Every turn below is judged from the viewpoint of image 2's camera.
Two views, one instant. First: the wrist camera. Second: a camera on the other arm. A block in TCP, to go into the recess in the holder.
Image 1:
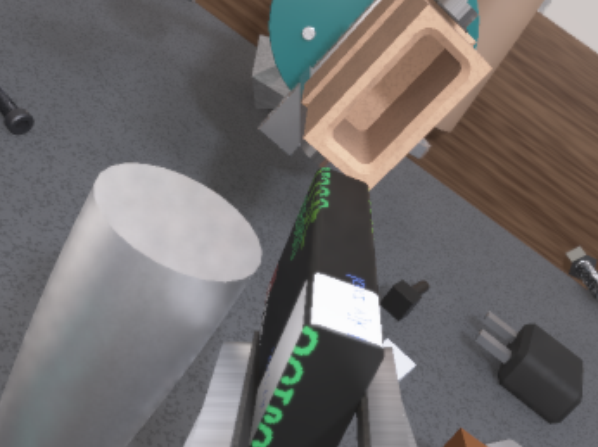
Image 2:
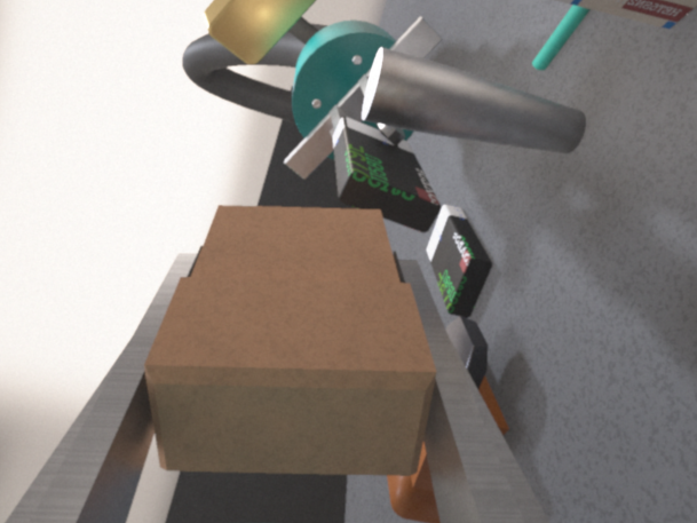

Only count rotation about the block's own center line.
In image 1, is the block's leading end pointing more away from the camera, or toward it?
away
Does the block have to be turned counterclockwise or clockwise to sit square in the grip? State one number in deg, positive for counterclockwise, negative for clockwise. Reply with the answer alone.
-19.7
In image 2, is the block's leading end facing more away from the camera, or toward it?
toward
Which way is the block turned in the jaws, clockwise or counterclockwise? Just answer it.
counterclockwise
